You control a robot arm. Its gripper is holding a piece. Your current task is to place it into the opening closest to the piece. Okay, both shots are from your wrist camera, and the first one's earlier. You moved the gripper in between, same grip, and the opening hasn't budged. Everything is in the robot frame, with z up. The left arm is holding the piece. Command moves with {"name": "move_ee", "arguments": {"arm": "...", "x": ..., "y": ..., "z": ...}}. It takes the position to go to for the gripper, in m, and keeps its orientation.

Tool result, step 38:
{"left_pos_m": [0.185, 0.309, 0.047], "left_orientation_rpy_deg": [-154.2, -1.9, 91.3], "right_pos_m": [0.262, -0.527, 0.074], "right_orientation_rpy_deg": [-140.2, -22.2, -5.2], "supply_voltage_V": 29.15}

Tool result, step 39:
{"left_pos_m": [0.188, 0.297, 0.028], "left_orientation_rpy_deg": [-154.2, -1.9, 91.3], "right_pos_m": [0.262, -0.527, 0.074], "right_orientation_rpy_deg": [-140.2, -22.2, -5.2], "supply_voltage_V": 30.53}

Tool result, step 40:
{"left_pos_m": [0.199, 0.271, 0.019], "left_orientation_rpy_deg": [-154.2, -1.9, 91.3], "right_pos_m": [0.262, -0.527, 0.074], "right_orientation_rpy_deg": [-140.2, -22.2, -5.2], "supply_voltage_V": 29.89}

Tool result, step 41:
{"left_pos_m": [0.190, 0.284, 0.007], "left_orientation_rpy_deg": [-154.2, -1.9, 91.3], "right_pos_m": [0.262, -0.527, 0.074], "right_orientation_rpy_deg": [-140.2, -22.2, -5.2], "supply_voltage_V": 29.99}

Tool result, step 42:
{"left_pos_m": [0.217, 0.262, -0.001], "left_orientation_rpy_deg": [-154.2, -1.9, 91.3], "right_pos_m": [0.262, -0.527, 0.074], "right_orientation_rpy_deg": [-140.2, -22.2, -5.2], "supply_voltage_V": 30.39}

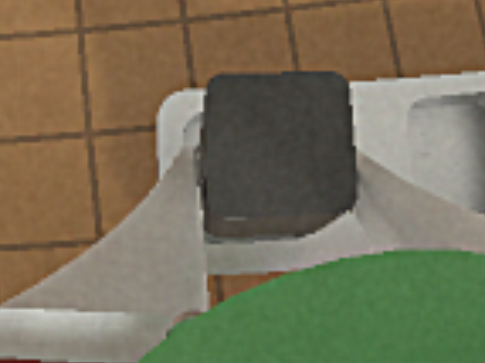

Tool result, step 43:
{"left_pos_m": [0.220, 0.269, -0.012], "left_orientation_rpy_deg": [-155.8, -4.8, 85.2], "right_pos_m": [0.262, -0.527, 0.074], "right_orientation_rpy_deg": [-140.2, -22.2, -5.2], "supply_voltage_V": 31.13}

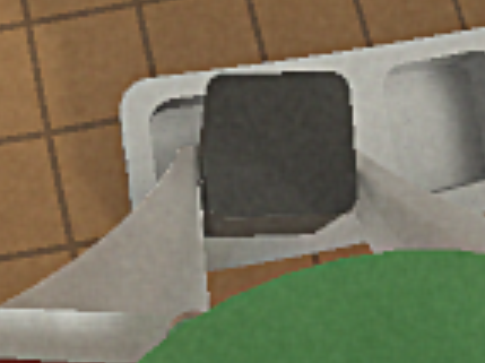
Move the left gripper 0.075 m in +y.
{"name": "move_ee", "arguments": {"arm": "left", "x": 0.220, "y": 0.344, "z": -0.012}}
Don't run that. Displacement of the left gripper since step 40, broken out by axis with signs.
[0.021, -0.002, -0.031]
